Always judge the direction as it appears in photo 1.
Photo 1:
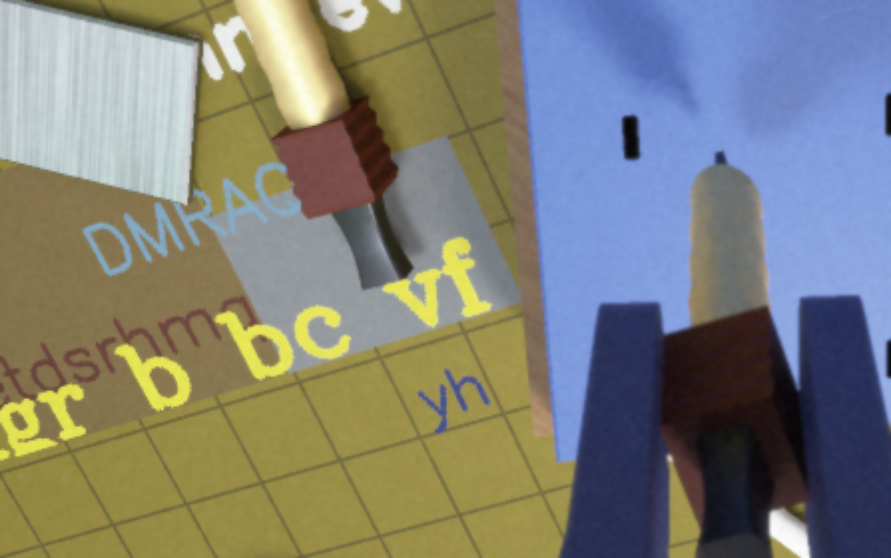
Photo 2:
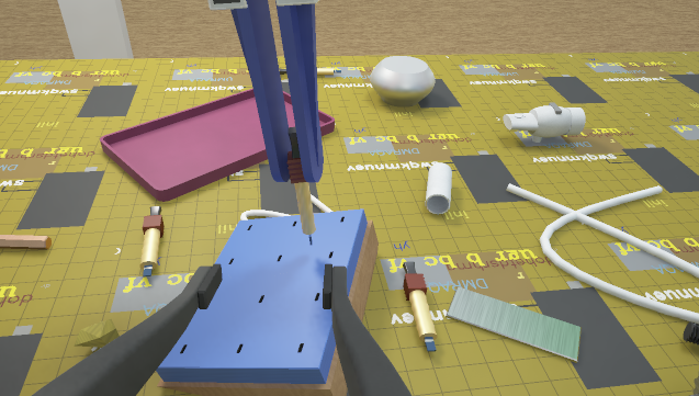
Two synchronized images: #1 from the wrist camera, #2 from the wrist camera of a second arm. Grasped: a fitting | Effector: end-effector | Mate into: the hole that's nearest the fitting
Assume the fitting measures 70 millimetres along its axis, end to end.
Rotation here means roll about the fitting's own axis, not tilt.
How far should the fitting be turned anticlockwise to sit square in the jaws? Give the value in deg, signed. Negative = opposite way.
-16
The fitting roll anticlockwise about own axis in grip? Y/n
yes
